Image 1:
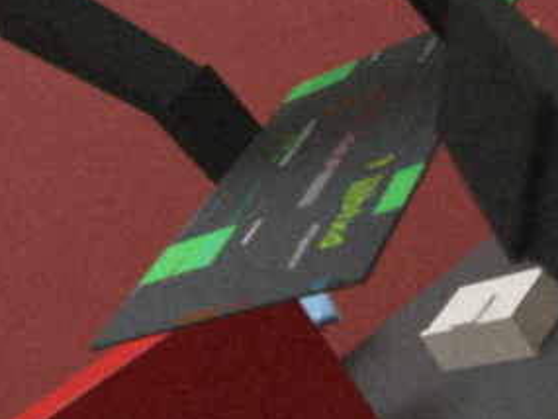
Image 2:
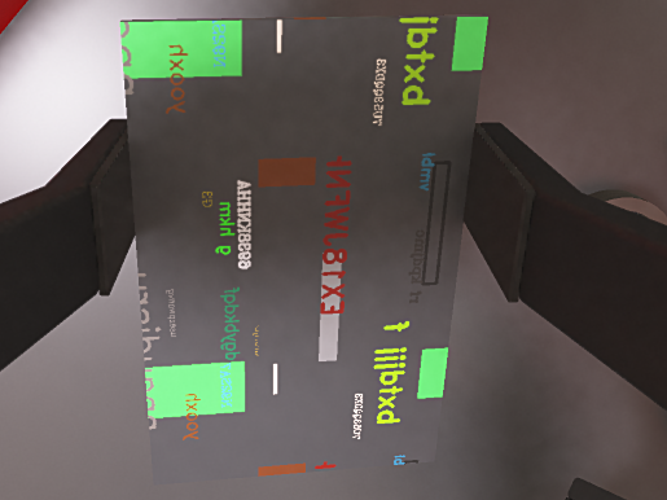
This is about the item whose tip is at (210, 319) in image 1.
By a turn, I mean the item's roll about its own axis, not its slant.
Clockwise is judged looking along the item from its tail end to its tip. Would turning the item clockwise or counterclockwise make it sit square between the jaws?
Clockwise
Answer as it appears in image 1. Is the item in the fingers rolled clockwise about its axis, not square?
Yes
